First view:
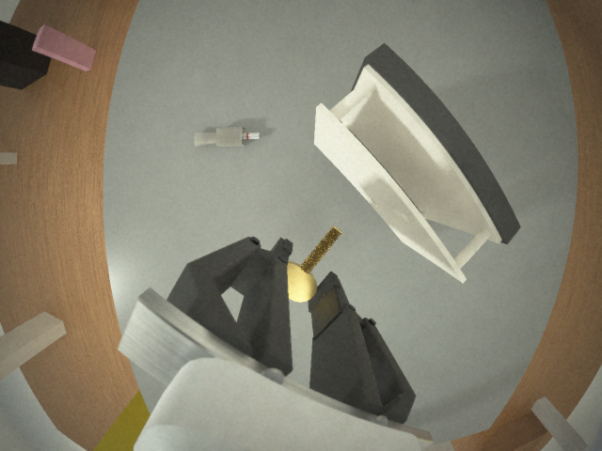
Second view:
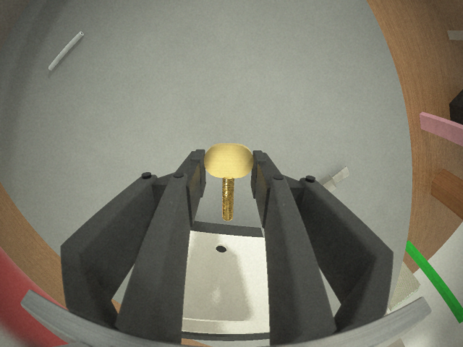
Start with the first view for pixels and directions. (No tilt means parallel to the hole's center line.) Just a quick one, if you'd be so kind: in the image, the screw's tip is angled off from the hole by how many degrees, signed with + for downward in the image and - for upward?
-8.6°
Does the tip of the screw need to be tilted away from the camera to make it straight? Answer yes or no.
yes
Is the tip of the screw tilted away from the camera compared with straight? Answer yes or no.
no
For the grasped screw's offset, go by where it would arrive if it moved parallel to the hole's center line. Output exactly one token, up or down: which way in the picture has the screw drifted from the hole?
up
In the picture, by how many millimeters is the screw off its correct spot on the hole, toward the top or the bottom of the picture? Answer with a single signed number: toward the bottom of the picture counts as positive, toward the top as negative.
-1.7 mm
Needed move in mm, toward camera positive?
5.1 mm
